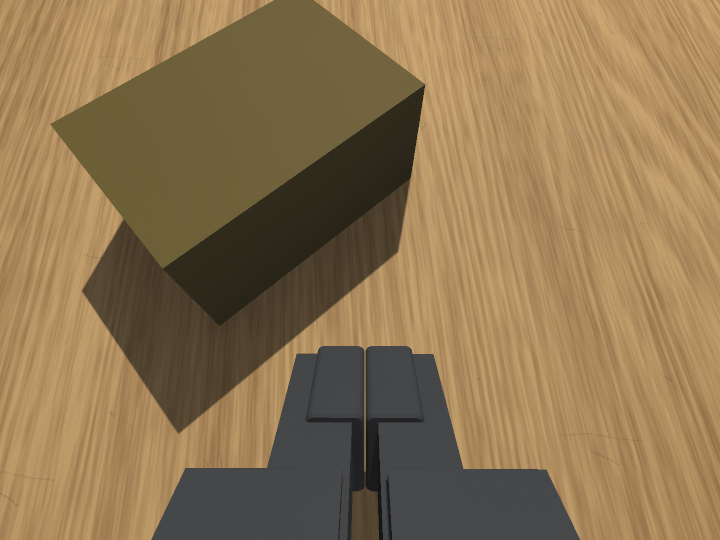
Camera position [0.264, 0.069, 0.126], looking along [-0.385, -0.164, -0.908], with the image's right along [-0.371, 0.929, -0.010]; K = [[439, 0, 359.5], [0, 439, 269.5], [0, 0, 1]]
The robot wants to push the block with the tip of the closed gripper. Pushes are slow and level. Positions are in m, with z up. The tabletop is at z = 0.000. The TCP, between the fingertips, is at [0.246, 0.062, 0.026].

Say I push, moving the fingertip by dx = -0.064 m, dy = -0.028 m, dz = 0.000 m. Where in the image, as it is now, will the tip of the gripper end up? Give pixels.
[355, 136]

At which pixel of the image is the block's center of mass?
[258, 155]

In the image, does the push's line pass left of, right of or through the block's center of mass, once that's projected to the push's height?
Right of it

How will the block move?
It slides, and turns counterclockwise by about 25° (seen from above).
